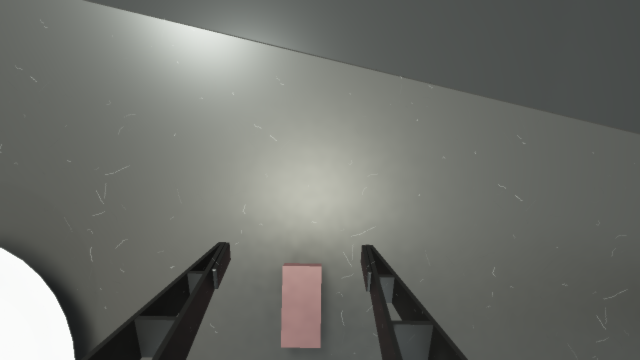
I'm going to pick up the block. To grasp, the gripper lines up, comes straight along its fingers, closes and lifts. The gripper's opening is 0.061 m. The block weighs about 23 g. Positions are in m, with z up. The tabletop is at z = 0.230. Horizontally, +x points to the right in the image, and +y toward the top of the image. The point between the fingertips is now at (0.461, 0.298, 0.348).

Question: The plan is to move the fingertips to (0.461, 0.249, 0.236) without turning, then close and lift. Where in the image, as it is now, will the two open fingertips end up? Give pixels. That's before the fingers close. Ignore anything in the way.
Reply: (264, 299) and (344, 301)

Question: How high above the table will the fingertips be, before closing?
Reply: 0.006 m

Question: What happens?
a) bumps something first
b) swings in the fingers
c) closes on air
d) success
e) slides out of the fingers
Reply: d
